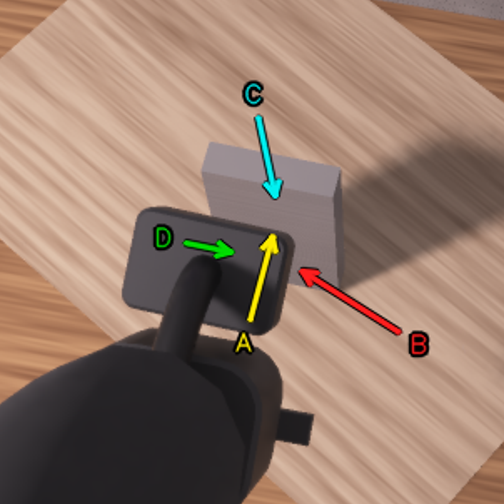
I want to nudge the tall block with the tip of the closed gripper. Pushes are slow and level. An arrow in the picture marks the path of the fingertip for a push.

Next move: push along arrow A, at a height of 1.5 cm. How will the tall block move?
It slides, and turns clockwise by about 40° (seen from above).

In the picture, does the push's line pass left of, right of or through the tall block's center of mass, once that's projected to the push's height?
Left of it

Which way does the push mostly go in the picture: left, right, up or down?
up

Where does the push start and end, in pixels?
From (250, 319) to (272, 237)
